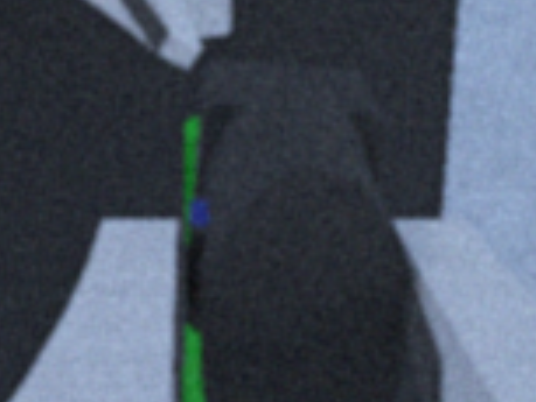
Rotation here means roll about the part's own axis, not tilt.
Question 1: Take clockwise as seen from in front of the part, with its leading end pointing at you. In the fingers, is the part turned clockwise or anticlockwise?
Anticlockwise
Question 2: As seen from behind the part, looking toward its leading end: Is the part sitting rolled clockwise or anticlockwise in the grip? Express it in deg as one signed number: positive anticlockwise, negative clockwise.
-4.1
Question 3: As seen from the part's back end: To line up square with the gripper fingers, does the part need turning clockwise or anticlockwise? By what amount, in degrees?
Anticlockwise, 4.1 degrees
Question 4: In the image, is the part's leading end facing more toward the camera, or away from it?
Away
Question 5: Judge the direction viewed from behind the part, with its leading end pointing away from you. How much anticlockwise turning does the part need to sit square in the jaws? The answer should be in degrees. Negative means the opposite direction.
4.1
